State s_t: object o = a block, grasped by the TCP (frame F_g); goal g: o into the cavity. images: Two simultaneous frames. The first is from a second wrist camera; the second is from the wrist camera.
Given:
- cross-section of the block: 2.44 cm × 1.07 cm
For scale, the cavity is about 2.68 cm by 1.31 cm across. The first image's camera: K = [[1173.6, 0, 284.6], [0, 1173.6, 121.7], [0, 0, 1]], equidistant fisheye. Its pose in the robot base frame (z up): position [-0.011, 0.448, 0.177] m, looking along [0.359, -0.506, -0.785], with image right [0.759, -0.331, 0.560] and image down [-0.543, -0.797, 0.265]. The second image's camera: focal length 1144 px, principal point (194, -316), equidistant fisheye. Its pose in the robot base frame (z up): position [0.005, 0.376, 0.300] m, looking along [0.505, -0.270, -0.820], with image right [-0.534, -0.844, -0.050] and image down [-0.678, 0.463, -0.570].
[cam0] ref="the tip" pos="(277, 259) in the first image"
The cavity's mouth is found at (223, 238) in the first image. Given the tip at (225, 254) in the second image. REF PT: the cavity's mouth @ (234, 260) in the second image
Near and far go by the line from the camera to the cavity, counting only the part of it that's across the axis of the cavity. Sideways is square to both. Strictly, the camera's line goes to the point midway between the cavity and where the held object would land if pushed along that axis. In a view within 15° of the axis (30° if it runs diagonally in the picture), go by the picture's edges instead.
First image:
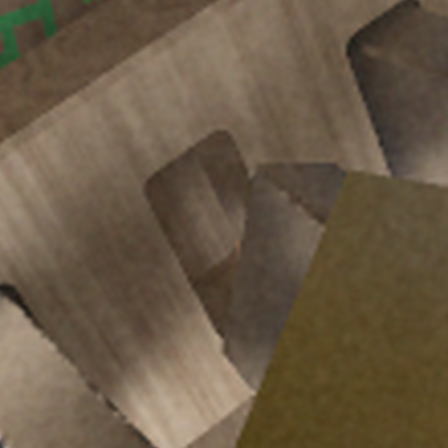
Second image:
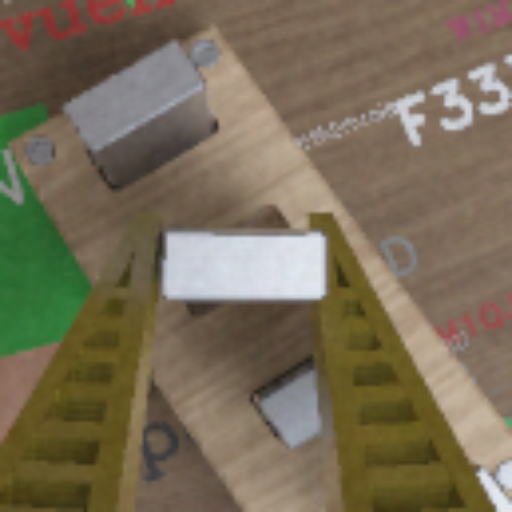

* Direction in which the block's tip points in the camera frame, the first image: [-0.43, -0.34, 0.84]
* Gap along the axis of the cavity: 11 mm
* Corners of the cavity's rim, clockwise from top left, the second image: (160, 269), (272, 200), (308, 251), (195, 321)
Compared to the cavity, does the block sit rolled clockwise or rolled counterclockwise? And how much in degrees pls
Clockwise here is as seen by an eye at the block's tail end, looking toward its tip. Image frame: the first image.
Clockwise, 34 degrees
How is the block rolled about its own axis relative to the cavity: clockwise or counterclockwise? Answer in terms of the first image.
Clockwise
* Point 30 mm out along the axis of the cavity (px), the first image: (374, 336)
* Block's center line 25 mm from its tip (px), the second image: (233, 259)
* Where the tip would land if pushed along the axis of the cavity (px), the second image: (227, 260)
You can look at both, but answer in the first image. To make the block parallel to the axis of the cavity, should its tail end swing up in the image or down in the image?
Up
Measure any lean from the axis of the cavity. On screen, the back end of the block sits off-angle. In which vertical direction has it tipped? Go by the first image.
Down
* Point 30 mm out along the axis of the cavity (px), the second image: (231, 244)
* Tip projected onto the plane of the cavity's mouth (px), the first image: (226, 226)
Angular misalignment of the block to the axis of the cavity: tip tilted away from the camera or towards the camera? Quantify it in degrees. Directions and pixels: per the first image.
Away, 5 degrees
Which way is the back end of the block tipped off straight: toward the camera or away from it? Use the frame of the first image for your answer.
The back end is tipped toward the camera.
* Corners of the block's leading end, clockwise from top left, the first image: (257, 165), (333, 166), (294, 344), (223, 349)
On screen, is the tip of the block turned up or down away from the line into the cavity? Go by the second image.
up
